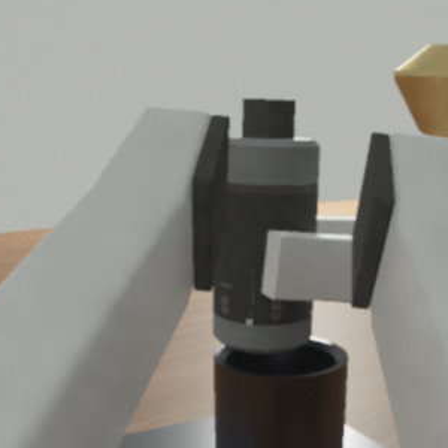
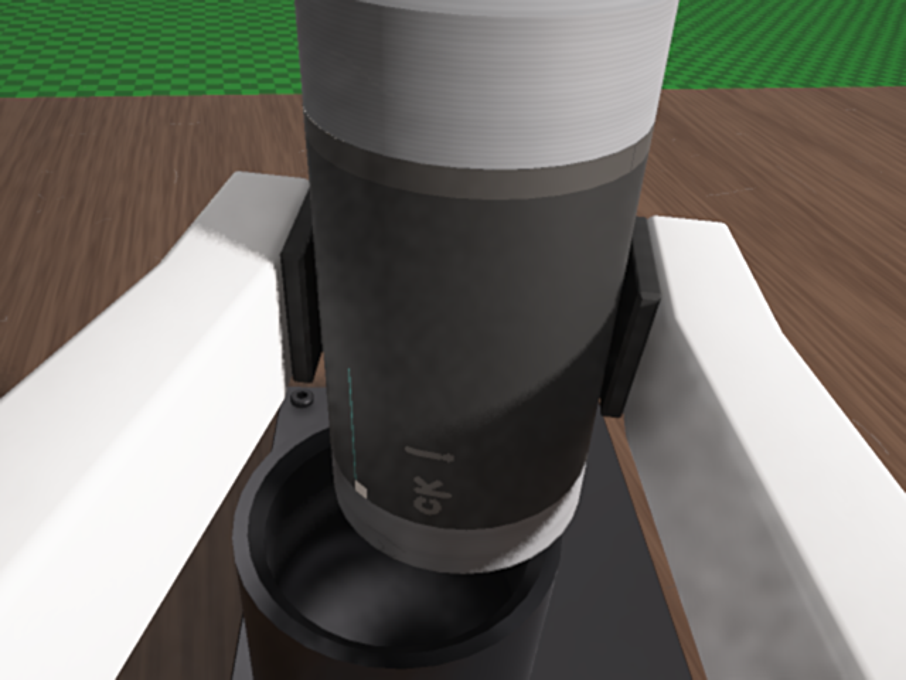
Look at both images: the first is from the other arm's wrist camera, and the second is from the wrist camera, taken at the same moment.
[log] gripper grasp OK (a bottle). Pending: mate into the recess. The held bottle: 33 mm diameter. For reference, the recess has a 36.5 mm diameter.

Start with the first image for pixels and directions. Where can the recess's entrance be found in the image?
[280, 354]

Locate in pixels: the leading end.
[261, 338]

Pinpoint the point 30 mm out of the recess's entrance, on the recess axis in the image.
[282, 264]

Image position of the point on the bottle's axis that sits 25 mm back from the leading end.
[264, 265]

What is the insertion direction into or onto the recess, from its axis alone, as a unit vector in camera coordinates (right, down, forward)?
[-0.01, 0.99, 0.16]

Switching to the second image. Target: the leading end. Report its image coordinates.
[456, 480]

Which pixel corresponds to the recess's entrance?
[400, 514]

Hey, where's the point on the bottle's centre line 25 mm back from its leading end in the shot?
[465, 332]

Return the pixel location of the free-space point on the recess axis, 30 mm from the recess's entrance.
[410, 338]

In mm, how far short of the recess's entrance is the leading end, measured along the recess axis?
3.9 mm

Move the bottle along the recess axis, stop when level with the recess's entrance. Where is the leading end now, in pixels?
[454, 499]

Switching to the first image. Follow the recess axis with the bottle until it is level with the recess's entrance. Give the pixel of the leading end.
[261, 349]

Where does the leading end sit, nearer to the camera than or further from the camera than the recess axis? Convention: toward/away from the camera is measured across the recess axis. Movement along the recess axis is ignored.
Further

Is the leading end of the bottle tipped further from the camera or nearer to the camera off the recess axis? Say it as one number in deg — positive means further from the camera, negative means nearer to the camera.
2

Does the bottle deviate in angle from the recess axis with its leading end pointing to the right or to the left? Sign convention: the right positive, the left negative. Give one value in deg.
-1

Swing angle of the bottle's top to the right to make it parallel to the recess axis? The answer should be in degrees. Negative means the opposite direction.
-1

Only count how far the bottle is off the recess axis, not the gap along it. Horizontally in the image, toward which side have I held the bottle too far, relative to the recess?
The left.

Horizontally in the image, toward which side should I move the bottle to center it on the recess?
The right.
